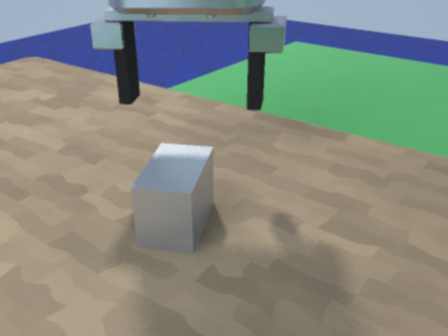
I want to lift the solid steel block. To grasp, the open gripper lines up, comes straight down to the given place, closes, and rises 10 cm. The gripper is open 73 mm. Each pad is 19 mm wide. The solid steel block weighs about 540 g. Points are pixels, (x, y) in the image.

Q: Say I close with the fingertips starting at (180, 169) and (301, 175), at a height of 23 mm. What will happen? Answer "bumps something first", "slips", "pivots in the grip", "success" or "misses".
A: bumps something first
